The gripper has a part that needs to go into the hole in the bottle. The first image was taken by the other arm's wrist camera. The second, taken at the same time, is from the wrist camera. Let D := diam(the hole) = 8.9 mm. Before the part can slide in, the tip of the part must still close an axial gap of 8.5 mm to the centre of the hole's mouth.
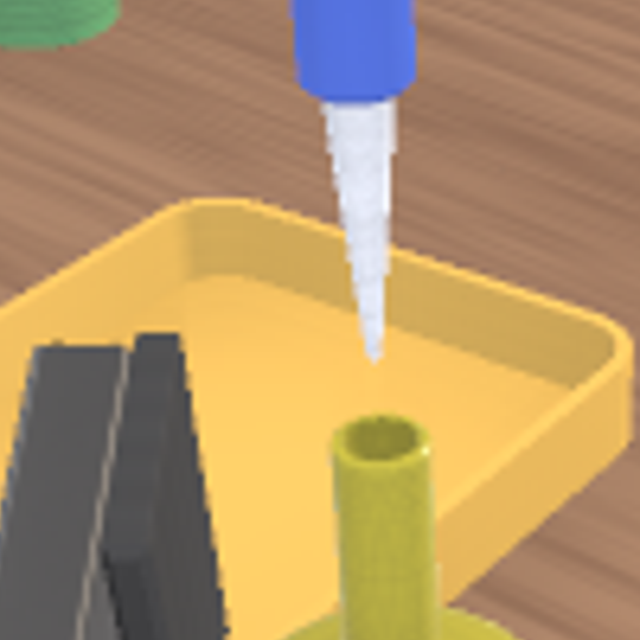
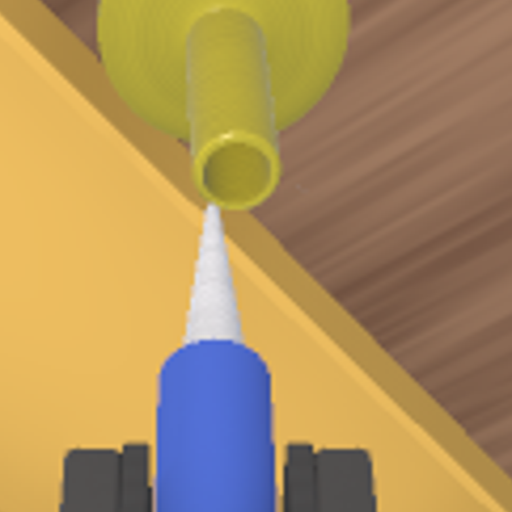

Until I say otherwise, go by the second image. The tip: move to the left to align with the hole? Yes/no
No
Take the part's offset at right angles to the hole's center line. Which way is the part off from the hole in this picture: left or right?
left
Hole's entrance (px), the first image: (380, 439)
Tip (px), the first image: (374, 356)
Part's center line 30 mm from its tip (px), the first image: (358, 102)
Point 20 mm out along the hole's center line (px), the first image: (372, 281)
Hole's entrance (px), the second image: (237, 174)
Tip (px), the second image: (212, 209)
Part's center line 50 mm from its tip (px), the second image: (215, 494)
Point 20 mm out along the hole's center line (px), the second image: (245, 267)
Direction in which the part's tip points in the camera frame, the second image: [0.00, -0.76, 0.65]
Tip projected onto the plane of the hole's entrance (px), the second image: (209, 171)
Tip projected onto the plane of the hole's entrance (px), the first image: (377, 422)
